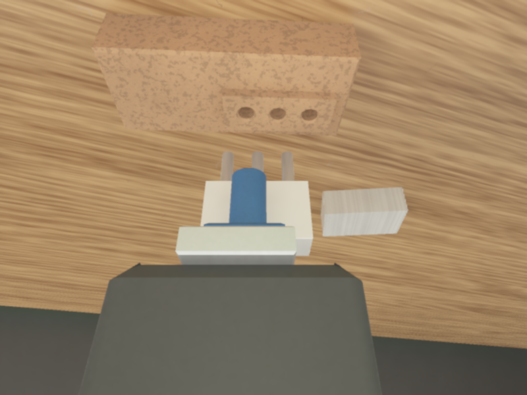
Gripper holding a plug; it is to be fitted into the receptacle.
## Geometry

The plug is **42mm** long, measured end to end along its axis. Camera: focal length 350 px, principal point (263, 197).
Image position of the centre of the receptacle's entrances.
(278, 115)
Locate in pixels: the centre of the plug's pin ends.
(257, 155)
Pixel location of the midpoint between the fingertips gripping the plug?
(250, 196)
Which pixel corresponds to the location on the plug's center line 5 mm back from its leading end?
(257, 164)
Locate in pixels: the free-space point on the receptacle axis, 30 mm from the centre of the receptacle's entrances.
(279, 180)
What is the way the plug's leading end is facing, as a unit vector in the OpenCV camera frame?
[0.00, -0.82, 0.58]
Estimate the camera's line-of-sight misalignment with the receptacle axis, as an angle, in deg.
44
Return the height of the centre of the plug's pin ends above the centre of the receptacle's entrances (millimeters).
6
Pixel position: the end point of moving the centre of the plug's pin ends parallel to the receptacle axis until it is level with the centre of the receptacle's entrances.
(257, 144)
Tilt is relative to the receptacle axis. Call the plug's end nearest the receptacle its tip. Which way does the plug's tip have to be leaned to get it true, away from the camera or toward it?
Toward
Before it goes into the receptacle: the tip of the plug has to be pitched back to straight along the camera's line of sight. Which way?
Toward the lens
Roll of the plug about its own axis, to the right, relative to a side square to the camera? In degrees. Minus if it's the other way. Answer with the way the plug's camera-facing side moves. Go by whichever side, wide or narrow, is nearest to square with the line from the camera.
-1
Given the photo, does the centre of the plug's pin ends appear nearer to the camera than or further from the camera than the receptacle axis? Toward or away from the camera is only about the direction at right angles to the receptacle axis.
further
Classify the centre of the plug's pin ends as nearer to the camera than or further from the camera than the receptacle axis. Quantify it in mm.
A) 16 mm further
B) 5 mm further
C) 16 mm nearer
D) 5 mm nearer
A
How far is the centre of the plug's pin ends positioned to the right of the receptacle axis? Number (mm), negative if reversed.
-8
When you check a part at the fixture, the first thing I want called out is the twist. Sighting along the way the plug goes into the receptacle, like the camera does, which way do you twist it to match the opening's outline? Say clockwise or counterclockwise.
clockwise
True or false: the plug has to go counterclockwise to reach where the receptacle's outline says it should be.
False.
